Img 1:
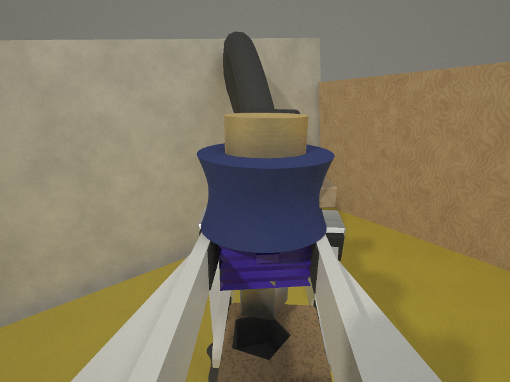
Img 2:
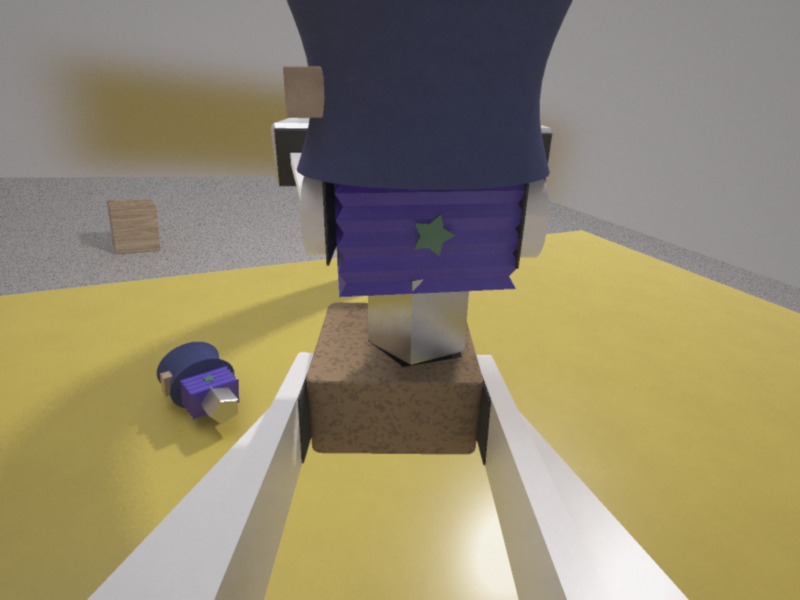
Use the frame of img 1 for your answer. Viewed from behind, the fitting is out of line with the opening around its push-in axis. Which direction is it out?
Counterclockwise
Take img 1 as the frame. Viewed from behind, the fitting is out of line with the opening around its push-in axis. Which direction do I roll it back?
Clockwise
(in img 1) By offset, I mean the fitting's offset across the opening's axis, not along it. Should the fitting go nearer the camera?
Yes
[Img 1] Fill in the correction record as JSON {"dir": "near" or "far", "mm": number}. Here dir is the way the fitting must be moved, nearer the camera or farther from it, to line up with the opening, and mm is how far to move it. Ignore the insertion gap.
{"dir": "near", "mm": 12.3}
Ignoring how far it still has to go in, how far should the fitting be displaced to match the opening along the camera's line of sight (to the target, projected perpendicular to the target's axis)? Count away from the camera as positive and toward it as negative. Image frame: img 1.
-12.3 mm
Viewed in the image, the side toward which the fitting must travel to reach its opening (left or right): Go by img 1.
Left
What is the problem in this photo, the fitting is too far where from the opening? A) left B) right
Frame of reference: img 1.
B
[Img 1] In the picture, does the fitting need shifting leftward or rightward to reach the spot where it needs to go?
It needs shifting leftward.
